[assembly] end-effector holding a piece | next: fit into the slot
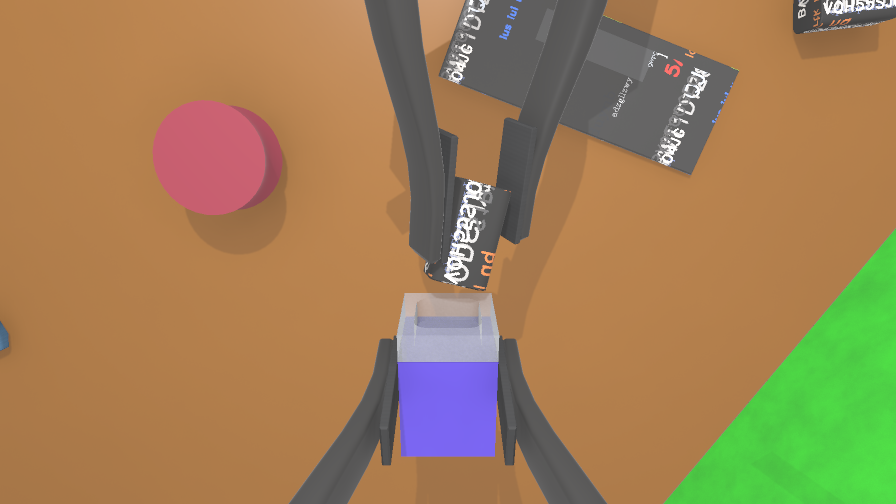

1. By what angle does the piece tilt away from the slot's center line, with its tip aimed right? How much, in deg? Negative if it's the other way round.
-14

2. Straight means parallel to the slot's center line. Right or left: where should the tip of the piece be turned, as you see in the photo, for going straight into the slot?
right

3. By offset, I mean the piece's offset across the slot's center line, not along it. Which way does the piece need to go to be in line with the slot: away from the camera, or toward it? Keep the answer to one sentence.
It needs to go toward the camera.

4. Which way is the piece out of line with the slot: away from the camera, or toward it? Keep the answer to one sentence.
It is out of line away from the camera.

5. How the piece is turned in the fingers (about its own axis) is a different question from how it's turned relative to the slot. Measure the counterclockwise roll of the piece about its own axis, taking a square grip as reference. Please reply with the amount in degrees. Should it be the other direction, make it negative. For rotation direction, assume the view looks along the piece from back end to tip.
-25

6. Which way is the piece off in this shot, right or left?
It's off to the right.

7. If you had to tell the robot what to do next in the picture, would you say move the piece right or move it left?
I'd say move it left.

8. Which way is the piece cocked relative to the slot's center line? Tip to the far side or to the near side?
near side

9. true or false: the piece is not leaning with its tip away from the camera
true

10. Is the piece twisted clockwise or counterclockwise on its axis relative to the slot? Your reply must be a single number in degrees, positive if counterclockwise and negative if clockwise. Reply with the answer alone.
+9

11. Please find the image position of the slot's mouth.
(448, 312)

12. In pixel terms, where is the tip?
(453, 281)

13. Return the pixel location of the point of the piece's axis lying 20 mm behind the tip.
(468, 222)

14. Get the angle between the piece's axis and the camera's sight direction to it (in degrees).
83 degrees

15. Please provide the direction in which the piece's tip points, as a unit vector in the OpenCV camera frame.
[-0.25, 0.97, 0.07]

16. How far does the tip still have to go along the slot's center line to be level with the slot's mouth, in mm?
5.6 mm

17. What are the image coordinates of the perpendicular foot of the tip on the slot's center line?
(448, 295)

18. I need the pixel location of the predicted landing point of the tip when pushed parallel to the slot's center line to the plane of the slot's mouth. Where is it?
(453, 296)
